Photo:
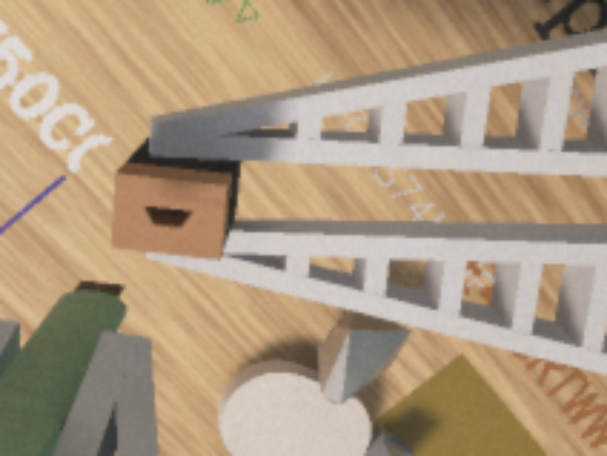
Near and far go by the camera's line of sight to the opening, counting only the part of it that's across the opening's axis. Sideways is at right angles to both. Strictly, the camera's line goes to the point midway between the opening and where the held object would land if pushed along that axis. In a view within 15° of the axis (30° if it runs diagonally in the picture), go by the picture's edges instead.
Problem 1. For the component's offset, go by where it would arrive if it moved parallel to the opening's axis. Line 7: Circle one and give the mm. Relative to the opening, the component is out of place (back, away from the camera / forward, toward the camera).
Back, away from the camera, 7 mm
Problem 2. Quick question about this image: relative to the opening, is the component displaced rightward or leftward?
It's displaced leftward.
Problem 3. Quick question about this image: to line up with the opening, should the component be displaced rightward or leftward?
It should be displaced rightward.
